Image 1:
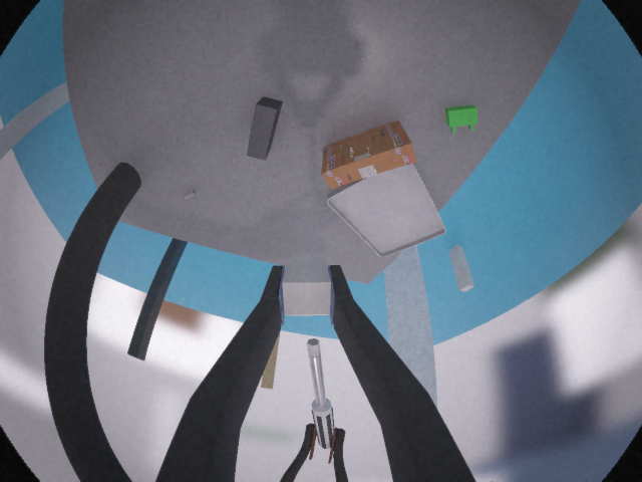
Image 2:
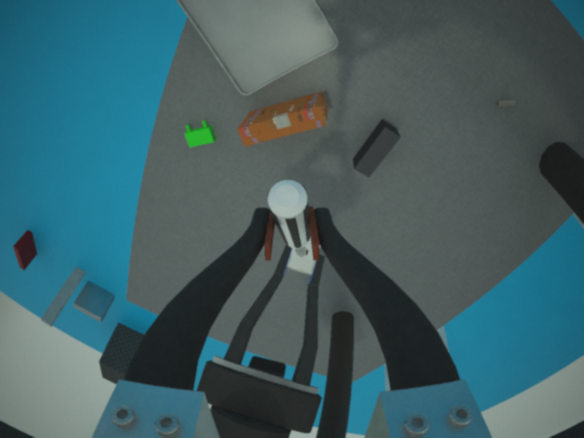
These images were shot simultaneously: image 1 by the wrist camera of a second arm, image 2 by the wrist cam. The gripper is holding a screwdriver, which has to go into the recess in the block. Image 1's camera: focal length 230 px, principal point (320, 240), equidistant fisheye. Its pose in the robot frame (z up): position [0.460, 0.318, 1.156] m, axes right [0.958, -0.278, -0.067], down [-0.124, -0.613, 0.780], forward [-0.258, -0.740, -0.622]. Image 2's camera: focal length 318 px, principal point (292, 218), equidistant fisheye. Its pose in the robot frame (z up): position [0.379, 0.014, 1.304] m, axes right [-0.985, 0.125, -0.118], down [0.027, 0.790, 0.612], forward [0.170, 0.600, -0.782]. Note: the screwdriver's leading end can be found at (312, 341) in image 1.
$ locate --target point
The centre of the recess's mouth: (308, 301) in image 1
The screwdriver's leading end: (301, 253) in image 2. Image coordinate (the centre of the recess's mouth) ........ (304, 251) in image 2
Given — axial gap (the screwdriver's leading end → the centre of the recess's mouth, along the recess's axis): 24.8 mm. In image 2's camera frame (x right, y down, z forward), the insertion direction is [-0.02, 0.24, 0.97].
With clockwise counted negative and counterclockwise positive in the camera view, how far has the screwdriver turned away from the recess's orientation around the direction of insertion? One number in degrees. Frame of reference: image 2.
+17.5°

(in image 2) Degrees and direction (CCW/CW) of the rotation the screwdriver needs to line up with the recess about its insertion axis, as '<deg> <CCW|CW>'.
17.5 CW

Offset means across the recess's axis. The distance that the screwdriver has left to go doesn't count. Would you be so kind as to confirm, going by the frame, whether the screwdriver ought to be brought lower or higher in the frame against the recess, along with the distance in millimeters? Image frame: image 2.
Higher, 4.8 mm

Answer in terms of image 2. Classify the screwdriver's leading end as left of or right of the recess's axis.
Left

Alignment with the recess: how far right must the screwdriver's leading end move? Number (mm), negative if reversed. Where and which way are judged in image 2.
4.0

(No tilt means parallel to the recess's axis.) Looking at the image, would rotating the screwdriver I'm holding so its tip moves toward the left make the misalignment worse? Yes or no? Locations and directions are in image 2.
No

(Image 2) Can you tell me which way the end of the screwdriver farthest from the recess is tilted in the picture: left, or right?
Left
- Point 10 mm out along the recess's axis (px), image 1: (308, 316)
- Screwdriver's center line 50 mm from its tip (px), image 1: (319, 392)
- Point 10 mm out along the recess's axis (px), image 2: (305, 249)
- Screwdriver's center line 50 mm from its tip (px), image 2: (298, 241)
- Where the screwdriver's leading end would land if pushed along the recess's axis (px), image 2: (299, 257)
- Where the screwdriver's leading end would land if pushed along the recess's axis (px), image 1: (312, 306)
